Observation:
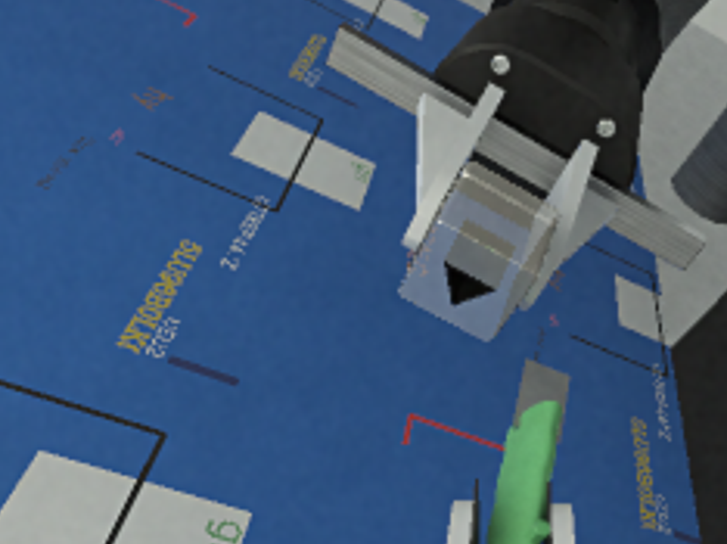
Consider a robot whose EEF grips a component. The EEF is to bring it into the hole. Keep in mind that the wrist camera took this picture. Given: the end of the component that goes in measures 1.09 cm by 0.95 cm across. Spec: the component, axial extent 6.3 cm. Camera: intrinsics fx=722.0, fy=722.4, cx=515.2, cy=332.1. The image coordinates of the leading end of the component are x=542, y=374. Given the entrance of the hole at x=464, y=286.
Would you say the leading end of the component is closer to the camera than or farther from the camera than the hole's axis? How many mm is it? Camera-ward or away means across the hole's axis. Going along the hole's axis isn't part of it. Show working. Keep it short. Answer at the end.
Leading end at x=542, y=374, hole at x=464, y=286
Gap along the axis ≈ 0.7 mm
Pushed straight in, it lands at x=543, y=372
Its miss has a component of 51.9 px farther from the camera
Scale that way ≈ 3.09 px/mm
Offset = 51.9 / 3.09 = 16.8 mm
Answer: Farther, 16.8 mm
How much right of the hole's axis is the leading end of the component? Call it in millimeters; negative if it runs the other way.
+22.8
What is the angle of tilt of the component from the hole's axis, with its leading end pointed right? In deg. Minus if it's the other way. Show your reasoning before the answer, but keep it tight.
Leading end at x=542, y=374
30 mm back along its center line: x=521, y=490
If it were straight, that would be at x=508, y=483
The difference has a component of 15.3 px right
At about 5.01 px/mm, that's 15.3 / 5.01 = 3.1 mm
Its rear end leans asin(3.1 / 30) = 6° that way, so its leading end points left
Answer: -6
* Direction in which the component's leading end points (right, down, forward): [0.16, -0.74, 0.66]
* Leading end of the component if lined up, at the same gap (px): x=463, y=288
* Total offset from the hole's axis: 28.3 mm
